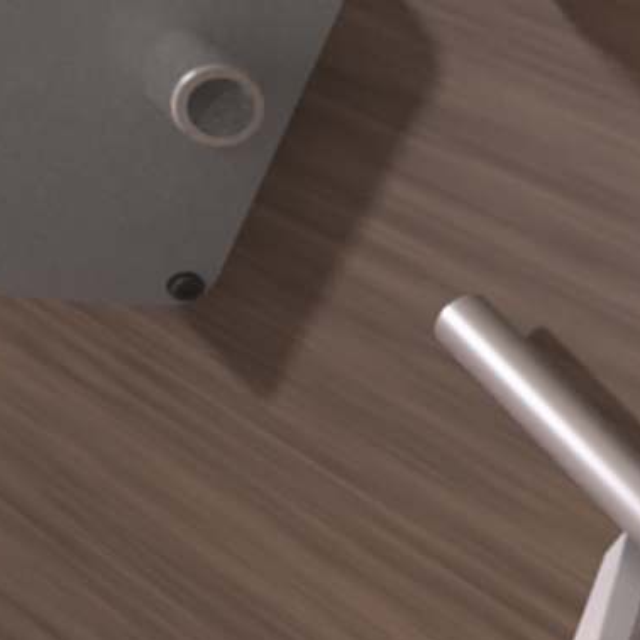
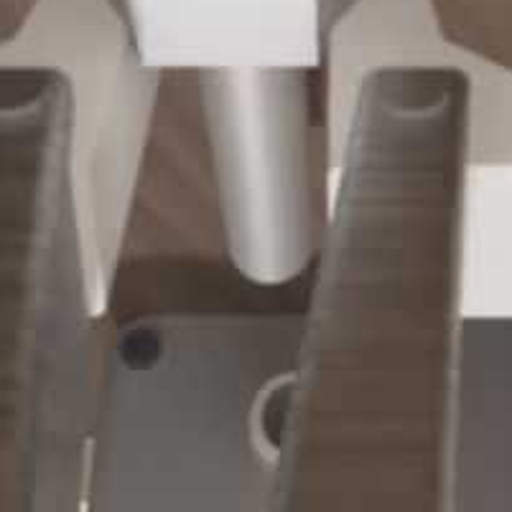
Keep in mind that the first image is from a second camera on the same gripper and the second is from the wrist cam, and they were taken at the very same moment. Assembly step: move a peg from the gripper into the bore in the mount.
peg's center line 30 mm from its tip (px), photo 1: (596, 455)
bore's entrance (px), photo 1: (222, 108)
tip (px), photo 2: (271, 242)
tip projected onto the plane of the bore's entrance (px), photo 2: (288, 376)
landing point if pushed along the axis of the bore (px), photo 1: (260, 114)

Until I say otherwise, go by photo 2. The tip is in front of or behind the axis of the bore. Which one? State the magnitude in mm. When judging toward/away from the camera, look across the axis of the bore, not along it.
behind, 5.8 mm

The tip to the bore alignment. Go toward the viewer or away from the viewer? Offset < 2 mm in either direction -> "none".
toward
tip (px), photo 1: (461, 318)
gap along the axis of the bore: 49.4 mm
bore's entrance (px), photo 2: (295, 417)
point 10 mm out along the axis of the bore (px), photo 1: (262, 149)
